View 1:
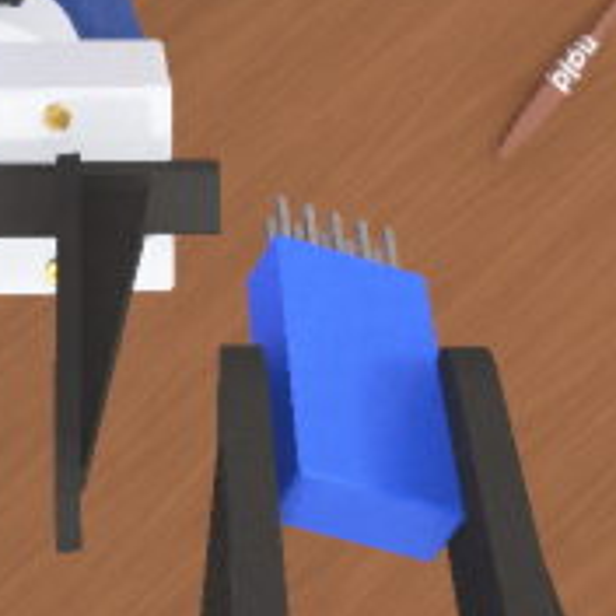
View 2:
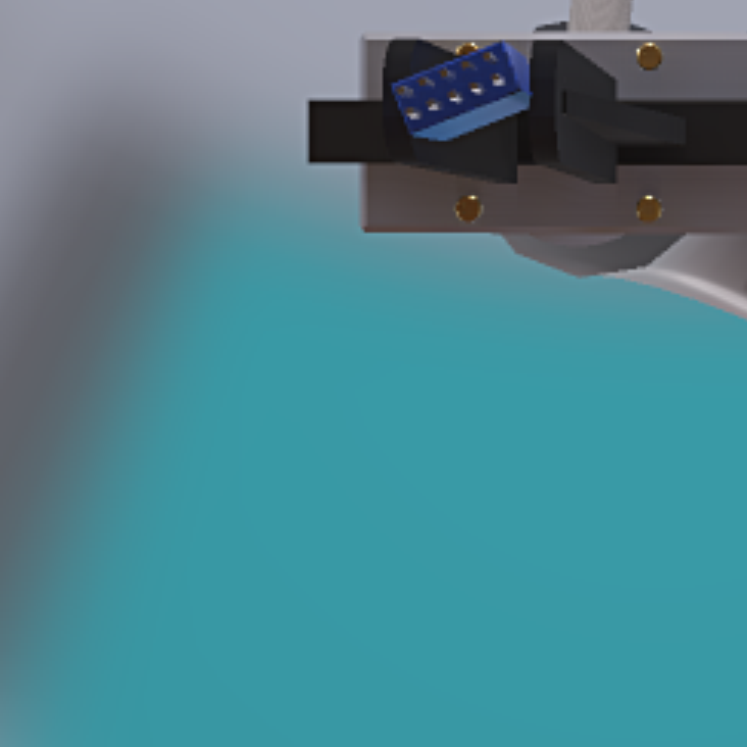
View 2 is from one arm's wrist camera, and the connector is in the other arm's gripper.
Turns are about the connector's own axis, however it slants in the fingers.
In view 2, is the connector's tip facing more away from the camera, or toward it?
Toward
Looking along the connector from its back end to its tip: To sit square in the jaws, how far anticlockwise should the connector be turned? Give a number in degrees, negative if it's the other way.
21
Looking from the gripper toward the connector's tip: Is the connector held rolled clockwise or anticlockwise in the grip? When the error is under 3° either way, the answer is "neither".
Clockwise
